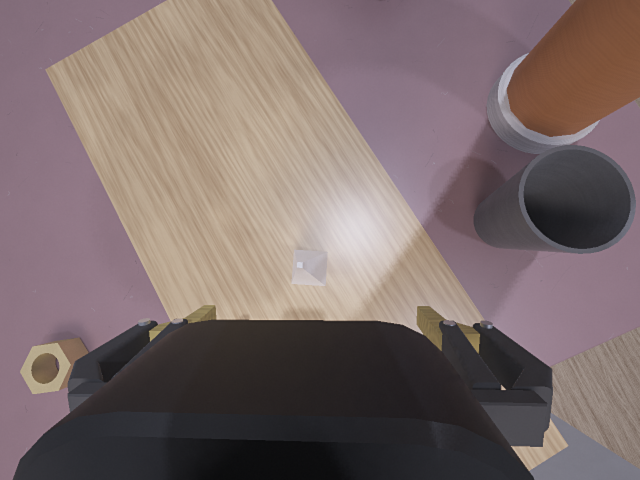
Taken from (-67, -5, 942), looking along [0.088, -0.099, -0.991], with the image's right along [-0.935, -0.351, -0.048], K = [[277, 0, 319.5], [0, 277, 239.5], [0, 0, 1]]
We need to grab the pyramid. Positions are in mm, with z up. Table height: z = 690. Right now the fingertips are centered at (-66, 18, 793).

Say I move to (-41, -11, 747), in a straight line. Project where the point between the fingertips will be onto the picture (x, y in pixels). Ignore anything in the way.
(302, 253)

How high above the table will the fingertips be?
57 mm

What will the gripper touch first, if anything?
Nothing
